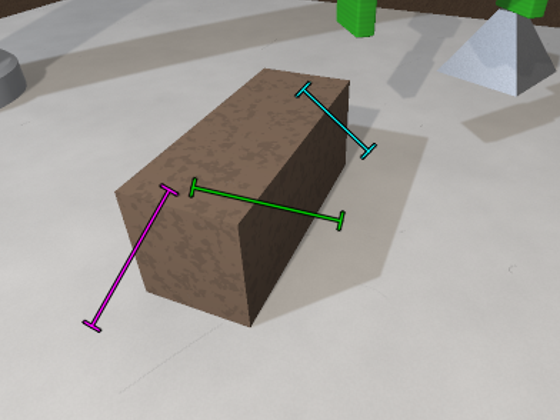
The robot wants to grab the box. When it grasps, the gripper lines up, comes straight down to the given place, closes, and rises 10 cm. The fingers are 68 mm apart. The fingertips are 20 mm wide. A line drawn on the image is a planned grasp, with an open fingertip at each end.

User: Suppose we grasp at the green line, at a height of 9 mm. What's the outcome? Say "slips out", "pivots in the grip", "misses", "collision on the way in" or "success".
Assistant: success
